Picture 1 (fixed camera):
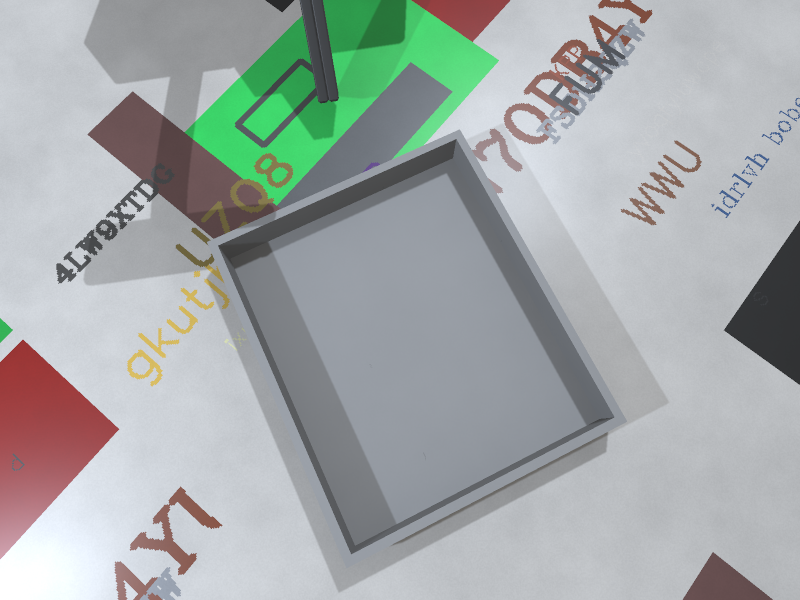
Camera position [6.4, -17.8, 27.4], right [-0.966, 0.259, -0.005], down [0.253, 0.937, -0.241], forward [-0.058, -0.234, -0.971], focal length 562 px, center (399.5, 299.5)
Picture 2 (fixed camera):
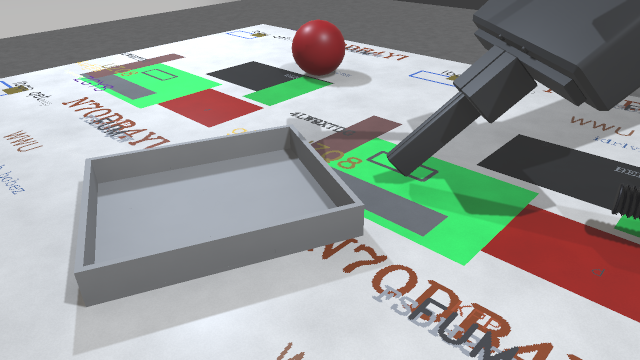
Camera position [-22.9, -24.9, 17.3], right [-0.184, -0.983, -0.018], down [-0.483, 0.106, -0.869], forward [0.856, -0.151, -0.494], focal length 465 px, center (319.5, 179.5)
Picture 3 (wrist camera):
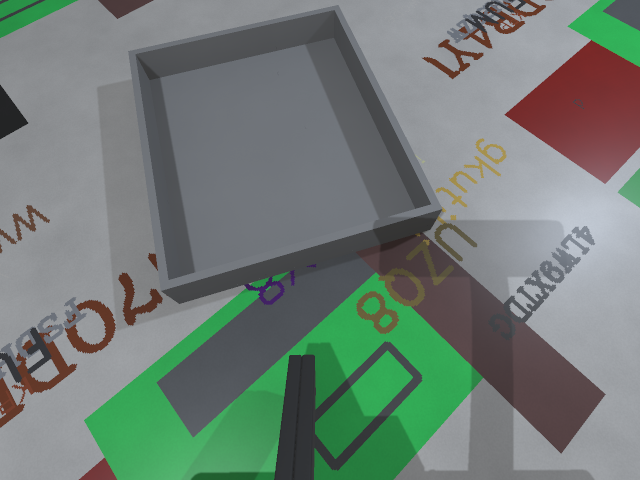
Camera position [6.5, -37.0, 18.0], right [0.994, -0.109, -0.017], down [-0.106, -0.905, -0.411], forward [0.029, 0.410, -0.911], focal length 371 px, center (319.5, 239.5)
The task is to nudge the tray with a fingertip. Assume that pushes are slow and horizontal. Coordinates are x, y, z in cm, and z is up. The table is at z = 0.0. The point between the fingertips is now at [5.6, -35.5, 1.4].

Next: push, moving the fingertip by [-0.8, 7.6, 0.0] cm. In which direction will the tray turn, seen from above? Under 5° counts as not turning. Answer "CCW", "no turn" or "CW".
no turn
